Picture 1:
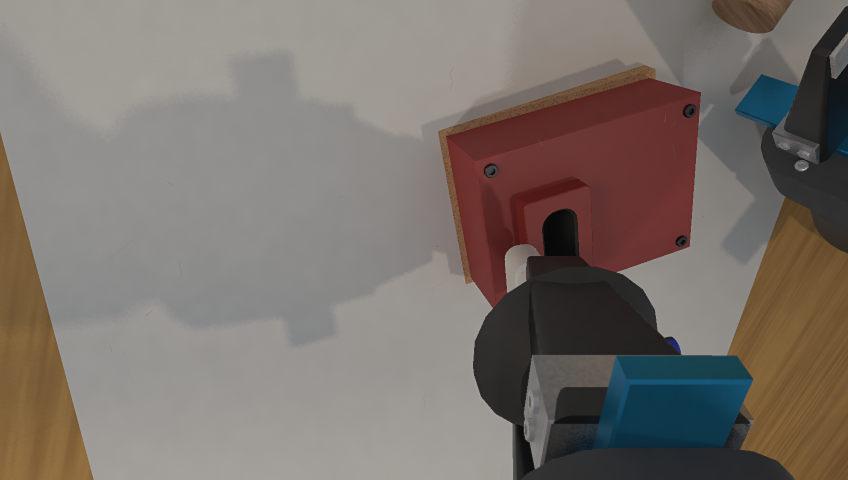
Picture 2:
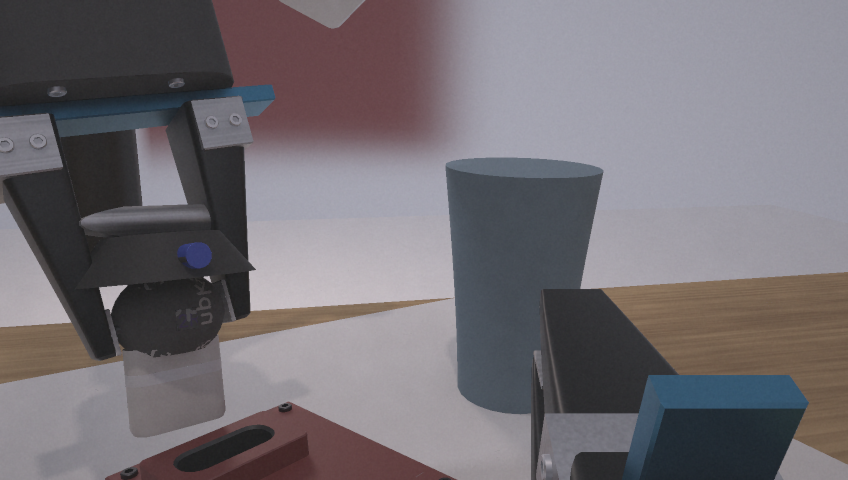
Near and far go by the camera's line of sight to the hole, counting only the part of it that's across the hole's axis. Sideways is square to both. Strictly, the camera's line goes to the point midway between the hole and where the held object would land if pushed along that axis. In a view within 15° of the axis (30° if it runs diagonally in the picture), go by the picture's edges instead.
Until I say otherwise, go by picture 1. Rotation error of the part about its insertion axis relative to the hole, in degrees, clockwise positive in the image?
+4.3
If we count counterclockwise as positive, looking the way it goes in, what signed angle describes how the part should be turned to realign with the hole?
4.3°
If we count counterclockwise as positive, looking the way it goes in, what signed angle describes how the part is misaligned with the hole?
-4.3°
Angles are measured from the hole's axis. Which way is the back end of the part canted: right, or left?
It's canted left.
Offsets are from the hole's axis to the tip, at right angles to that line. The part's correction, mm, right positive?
19 mm
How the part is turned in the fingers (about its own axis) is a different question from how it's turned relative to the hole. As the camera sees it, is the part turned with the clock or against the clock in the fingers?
against
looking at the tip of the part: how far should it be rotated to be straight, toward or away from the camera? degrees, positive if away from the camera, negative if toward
-9.7°
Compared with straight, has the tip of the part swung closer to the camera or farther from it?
farther
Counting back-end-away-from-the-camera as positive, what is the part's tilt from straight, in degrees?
-9.7 degrees
